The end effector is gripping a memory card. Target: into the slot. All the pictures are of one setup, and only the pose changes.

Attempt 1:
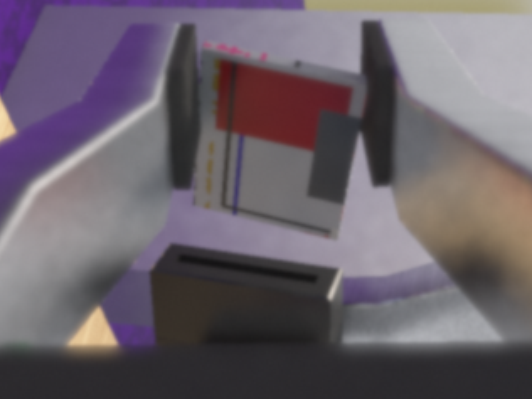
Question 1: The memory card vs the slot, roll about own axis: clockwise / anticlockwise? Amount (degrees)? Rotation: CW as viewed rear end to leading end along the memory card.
Anticlockwise, 4 degrees
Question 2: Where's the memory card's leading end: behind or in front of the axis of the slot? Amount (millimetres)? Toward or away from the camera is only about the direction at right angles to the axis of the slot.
0.0 mm

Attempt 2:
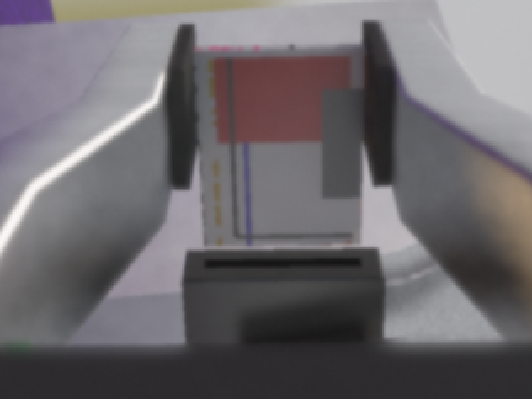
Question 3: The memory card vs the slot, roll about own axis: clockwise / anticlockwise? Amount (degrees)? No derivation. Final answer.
0 degrees
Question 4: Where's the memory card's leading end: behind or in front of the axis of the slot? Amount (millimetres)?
0.0 mm

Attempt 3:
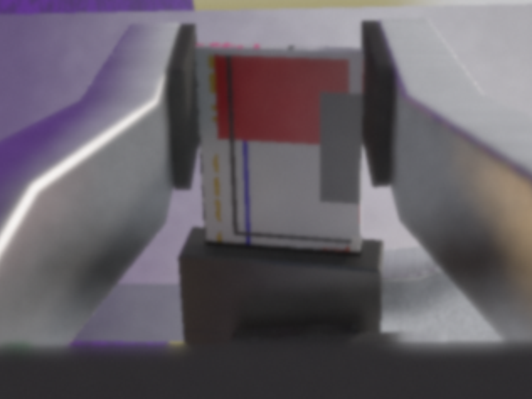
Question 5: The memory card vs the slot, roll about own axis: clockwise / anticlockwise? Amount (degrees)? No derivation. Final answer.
0 degrees
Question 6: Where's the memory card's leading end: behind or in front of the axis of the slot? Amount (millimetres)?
0.0 mm

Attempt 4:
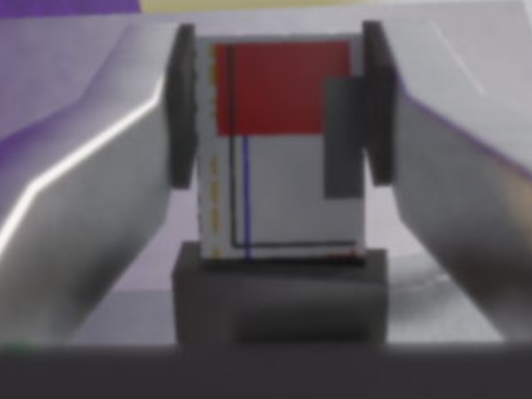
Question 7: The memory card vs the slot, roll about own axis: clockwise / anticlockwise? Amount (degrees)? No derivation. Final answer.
Anticlockwise, 9 degrees
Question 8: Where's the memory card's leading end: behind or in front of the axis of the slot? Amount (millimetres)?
Behind, 0.1 mm

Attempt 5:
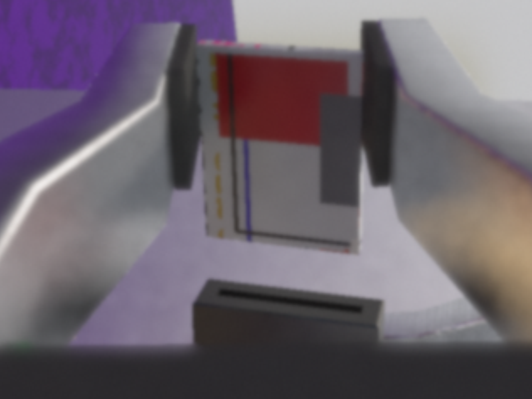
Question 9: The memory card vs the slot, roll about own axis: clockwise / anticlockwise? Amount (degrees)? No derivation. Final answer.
Clockwise, 1 degree
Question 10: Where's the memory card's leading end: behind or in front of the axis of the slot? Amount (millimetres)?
In front, 7.0 mm

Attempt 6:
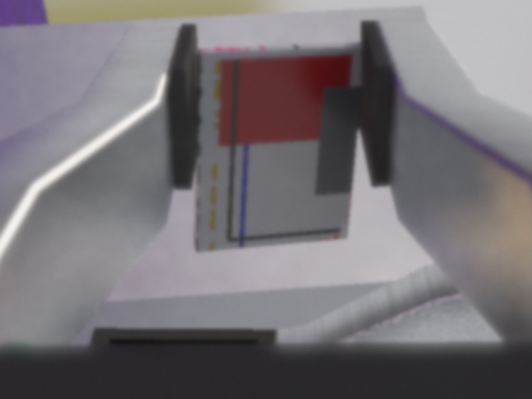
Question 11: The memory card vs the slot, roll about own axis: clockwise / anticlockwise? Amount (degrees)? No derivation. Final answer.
Anticlockwise, 15 degrees
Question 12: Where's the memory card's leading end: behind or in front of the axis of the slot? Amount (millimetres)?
In front, 1.2 mm

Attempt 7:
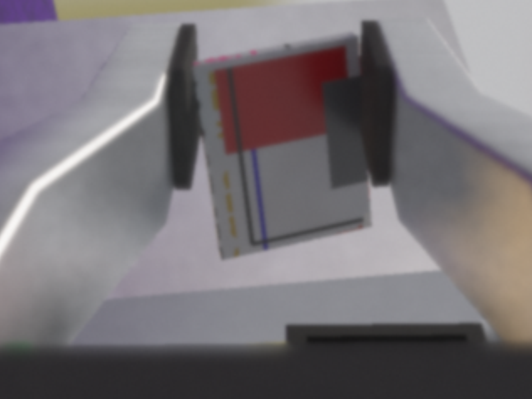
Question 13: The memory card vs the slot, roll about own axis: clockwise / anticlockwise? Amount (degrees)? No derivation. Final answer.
Anticlockwise, 14 degrees
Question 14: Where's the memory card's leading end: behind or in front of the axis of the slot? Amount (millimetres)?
Behind, 6.4 mm

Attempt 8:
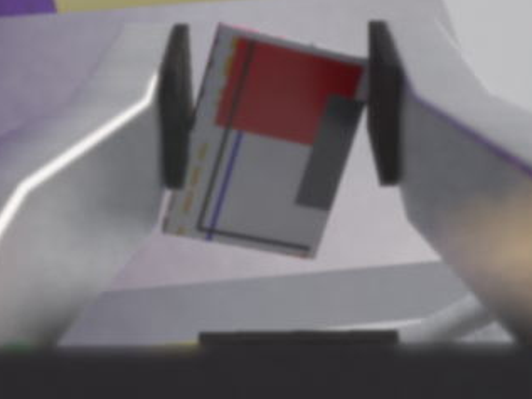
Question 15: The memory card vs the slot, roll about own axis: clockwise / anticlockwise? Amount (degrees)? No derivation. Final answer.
Anticlockwise, 12 degrees
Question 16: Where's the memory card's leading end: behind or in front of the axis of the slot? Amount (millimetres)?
Behind, 5.5 mm
